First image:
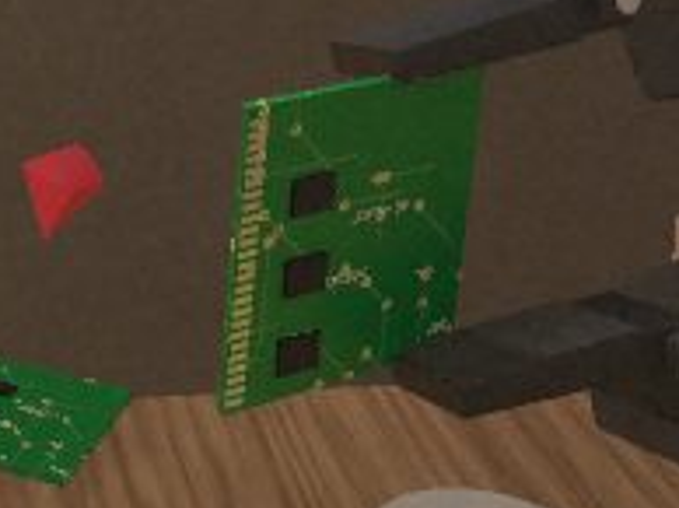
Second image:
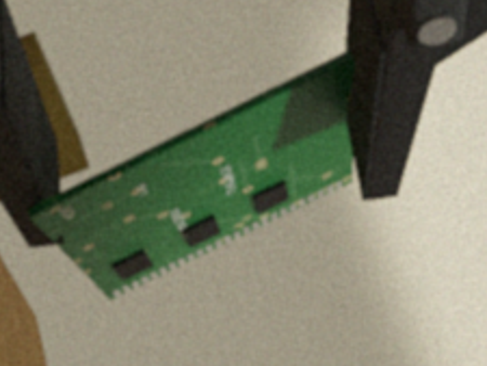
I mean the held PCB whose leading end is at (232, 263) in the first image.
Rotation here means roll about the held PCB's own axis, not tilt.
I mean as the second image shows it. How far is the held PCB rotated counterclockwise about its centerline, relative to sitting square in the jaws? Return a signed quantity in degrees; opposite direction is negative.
17
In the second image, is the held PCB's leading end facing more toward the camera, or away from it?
Away
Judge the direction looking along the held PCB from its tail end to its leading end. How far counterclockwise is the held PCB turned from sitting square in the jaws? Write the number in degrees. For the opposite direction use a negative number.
17
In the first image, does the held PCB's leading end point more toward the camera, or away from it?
Toward
